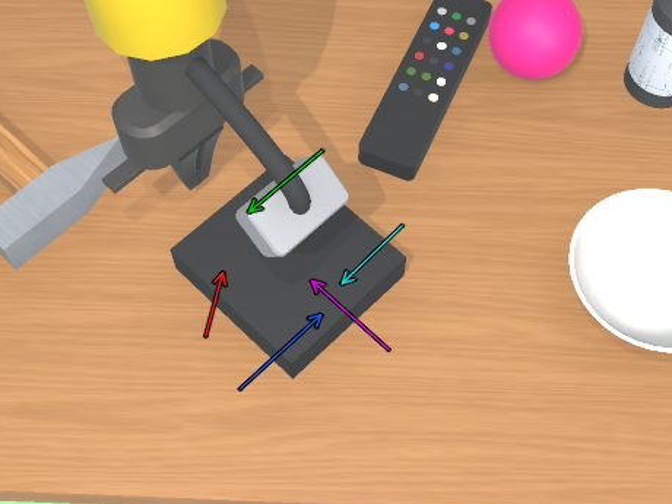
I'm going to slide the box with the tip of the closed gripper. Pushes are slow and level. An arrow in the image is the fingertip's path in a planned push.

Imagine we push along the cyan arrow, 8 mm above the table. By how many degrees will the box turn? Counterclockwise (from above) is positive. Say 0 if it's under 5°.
-24
